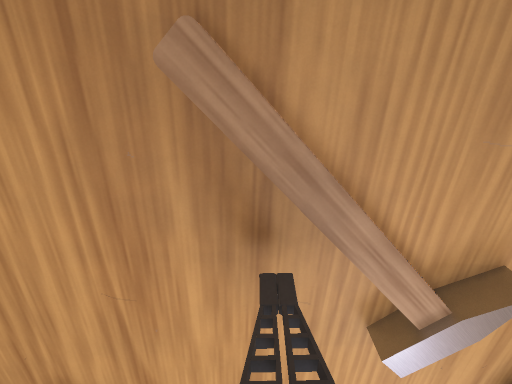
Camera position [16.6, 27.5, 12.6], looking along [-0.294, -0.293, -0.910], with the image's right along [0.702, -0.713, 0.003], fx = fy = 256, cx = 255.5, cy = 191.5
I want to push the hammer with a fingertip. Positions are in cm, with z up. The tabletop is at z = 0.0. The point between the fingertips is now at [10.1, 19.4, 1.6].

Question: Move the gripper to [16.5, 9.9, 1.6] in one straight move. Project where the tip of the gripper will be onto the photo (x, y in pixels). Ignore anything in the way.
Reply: [464, 304]

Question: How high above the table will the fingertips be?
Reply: 1.6 cm

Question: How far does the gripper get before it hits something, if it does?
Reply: About 4.9 cm

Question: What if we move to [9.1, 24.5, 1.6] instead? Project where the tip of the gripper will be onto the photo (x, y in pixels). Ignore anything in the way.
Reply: [192, 235]

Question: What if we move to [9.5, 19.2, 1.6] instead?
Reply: [271, 286]

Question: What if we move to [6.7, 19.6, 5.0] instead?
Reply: [226, 367]
